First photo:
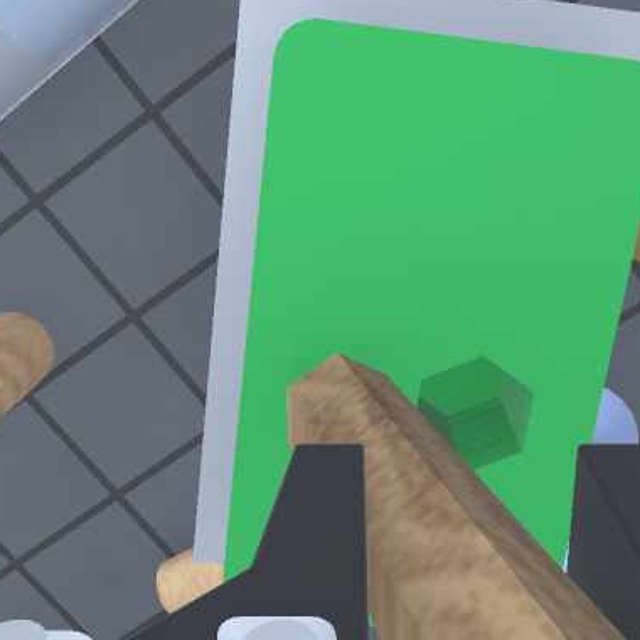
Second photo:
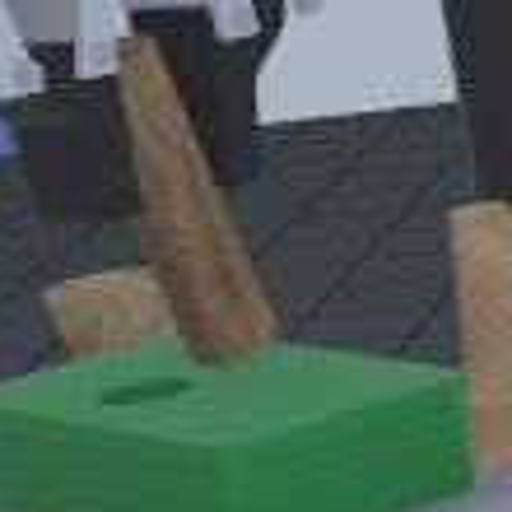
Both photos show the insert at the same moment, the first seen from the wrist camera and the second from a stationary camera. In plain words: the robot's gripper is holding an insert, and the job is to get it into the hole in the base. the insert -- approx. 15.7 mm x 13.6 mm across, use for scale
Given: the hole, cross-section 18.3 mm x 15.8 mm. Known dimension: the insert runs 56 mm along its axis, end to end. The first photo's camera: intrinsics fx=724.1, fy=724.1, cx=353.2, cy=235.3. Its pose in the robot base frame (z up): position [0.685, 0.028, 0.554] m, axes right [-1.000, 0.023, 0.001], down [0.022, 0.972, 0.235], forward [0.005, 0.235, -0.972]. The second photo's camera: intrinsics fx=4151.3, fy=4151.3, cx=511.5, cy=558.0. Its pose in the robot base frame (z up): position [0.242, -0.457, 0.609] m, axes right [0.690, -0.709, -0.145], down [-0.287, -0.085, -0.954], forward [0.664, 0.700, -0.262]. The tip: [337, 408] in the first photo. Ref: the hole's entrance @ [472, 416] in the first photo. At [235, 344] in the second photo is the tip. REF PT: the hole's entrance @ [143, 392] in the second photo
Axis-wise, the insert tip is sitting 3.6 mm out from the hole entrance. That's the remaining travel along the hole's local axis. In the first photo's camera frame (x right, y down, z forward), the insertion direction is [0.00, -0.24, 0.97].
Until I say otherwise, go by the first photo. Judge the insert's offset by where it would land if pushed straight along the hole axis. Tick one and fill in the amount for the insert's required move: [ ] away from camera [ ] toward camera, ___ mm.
Away from camera, 6 mm
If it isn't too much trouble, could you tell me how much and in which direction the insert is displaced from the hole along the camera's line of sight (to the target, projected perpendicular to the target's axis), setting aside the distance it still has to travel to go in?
6 mm toward the camera
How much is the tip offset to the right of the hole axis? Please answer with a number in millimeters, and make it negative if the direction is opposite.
-18
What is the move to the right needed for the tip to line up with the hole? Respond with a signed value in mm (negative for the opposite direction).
18
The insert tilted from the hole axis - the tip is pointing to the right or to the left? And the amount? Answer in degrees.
left, 18°
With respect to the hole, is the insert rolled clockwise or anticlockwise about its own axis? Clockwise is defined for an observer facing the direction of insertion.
anticlockwise
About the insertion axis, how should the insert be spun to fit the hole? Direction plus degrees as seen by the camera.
CW 7°
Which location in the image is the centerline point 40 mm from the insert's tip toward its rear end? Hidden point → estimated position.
[476, 616]
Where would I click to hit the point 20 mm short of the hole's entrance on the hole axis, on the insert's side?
[501, 501]
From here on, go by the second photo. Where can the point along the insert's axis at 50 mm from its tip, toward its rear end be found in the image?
[122, 87]
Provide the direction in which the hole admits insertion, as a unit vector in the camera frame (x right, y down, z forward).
[0.14, 0.95, 0.26]
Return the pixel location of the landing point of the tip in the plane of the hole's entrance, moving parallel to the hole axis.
[238, 364]
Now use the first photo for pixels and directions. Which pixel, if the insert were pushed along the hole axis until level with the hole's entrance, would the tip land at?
[338, 396]
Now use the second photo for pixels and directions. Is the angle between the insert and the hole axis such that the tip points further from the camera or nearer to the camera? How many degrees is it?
further, 12°
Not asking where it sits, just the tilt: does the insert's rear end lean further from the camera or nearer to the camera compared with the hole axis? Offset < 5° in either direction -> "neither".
nearer
